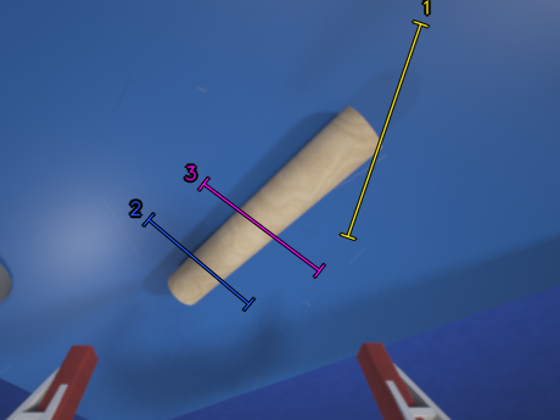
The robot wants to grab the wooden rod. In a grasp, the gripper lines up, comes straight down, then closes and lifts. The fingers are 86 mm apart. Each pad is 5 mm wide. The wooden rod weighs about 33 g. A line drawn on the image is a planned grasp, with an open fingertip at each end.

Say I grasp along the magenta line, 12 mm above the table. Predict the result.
It's held firmly, and lifts cleanly.
